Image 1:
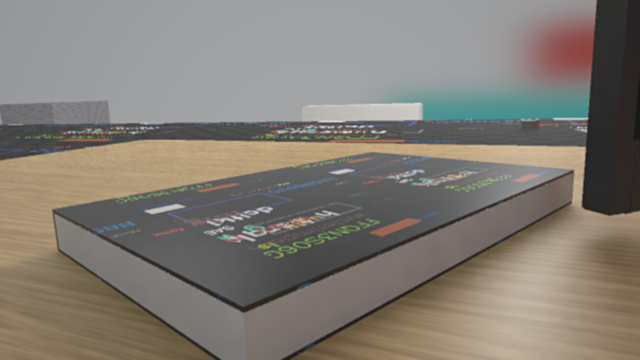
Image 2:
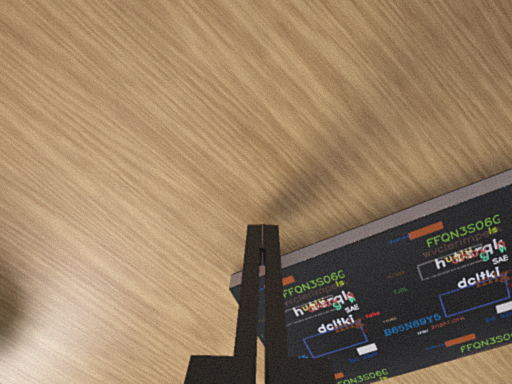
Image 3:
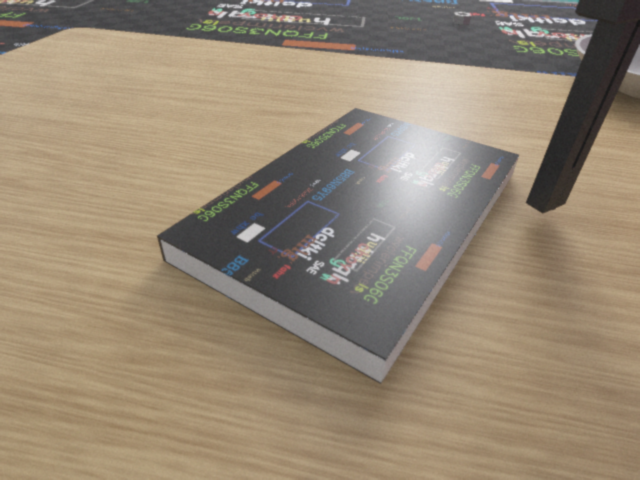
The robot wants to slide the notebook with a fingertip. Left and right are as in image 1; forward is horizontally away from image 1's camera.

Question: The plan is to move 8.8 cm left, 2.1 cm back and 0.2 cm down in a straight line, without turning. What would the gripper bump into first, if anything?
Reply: The notebook
